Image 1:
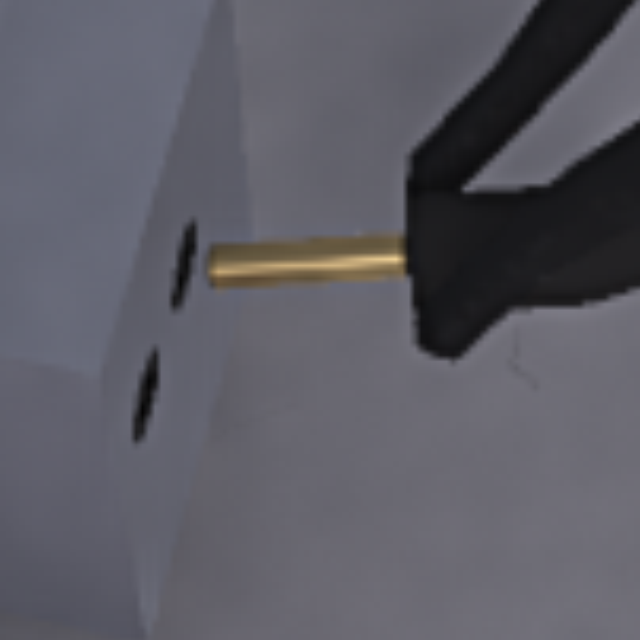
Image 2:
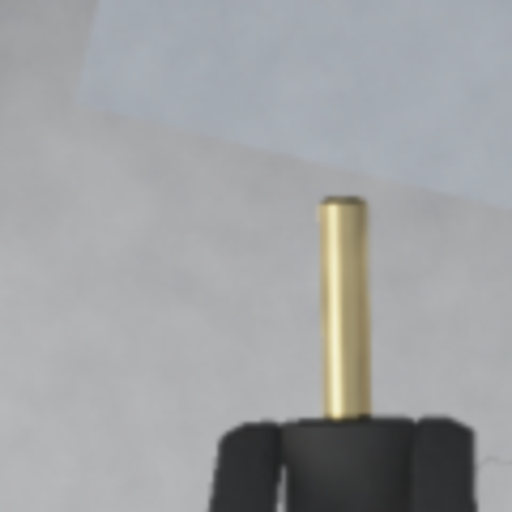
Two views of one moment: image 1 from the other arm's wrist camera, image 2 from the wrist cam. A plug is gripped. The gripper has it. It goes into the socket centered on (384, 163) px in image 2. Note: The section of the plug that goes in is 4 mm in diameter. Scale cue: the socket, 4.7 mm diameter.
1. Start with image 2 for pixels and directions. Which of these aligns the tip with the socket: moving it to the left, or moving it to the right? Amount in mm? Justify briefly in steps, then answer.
Tip at (343, 196), socket at (384, 163)
Gap along the axis ≈ 3.1 mm
Pushed straight in, it lands at (352, 159)
Its miss has a component of 31.8 px to the left
Scale that way ≈ 12.28 px/mm
Offset = 31.8 / 12.28 = 2.6 mm
Answer: right, 2.6 mm
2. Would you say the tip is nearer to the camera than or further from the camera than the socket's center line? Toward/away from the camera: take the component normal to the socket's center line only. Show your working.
Image 2: tip at (343, 196), socket at (384, 163)
Image 1: tip at (208, 267), socket at (184, 265)
Let g be the gap along the axis, d the offset away from image 2's camera, and s the offset to the right in image 2
s ≈ -2.6 mm
In image 2 it looks 3.4 mm out along the axis: 1.0 g - 0.05 d = 3.4
In image 1 it looks -0.3 mm across the axis (down is positive): 0.5 d - 0.87 s = -0.3
Solving: g = 3.1 mm, d = -5.1 mm
Answer: nearer
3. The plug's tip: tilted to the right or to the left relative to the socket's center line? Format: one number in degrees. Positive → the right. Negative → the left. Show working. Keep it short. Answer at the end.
Tip at (343, 196)
20 mm back along its center line: (348, 445)
If it were straight, that would be at (284, 437)
The difference has a component of 63.6 px to the right
At about 12.46 px/mm, that's 63.6 / 12.46 = 5.1 mm
Its back end leans asin(5.1 / 20) = 15° that way, so its tip points to the left
Answer: -15
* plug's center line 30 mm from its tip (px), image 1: (547, 246)
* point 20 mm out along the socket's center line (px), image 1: (400, 310)
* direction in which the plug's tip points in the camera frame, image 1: [-0.99, 0.08, 0.11]
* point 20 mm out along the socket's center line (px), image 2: (327, 397)
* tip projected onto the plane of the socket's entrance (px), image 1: (174, 260)
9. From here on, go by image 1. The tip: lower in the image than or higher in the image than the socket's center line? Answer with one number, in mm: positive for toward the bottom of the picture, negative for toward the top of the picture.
-0.3
